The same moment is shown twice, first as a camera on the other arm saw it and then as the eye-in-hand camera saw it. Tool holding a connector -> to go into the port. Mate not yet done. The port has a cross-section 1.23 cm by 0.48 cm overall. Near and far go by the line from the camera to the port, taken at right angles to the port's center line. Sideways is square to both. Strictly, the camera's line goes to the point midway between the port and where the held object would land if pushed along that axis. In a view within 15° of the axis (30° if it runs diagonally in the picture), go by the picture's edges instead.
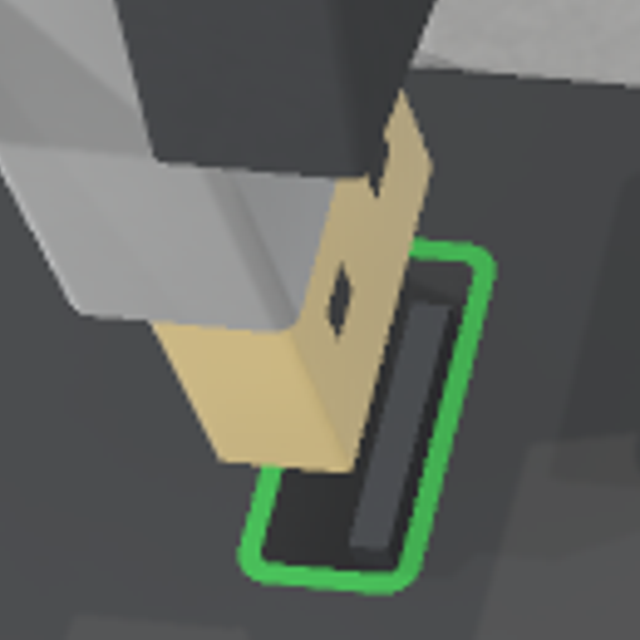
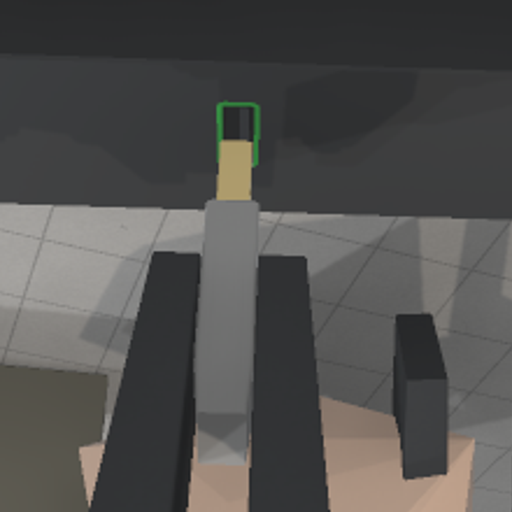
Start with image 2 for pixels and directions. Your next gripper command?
It's lined up and straight, so slide it straight in.
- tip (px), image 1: (328, 311)
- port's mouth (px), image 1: (369, 410)
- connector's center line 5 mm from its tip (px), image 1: (294, 235)
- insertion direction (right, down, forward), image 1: [-0.01, 0.51, 0.86]
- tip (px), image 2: (236, 168)
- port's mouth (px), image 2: (238, 135)
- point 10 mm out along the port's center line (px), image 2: (235, 185)
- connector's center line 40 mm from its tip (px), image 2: (222, 417)
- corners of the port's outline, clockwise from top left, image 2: (221, 105), (254, 106), (253, 163), (222, 162)
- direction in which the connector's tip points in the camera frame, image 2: [0.01, -0.72, 0.69]
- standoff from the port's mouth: 6.7 mm
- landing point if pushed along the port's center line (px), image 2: (238, 134)
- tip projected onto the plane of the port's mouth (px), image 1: (370, 408)
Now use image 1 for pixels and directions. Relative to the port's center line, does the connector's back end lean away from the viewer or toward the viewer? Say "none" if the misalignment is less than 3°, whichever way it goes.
none
